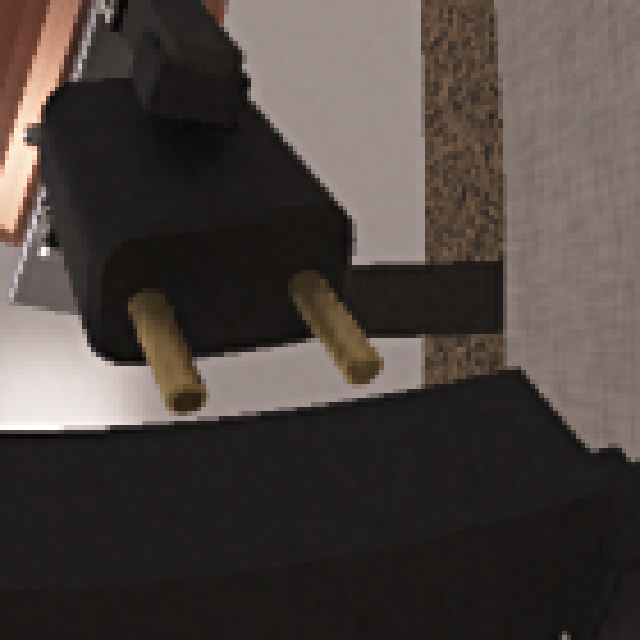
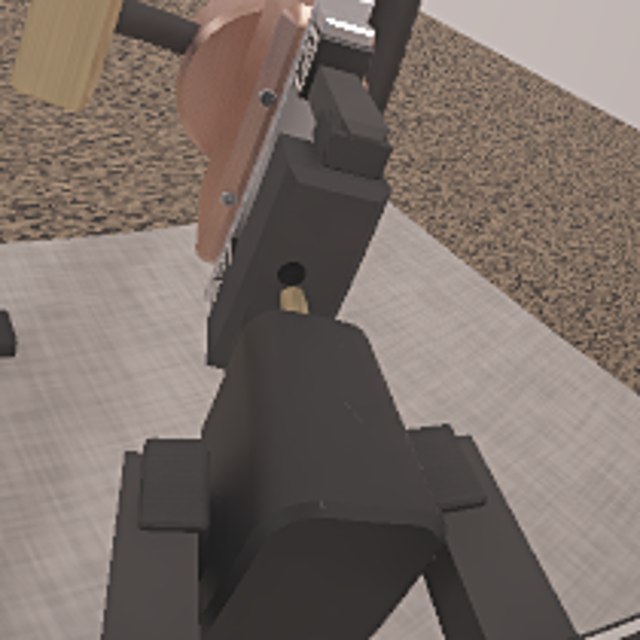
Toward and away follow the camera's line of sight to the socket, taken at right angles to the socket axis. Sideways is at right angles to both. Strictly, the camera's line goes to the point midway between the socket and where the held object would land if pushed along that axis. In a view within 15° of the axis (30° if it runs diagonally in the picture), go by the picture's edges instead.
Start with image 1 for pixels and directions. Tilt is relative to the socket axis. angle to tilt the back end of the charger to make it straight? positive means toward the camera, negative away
-3.5°
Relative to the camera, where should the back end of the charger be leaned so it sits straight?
Away from the camera
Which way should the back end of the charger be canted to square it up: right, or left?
It should be canted right.
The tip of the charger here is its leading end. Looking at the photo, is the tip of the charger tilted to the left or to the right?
To the right.
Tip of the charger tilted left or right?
Right
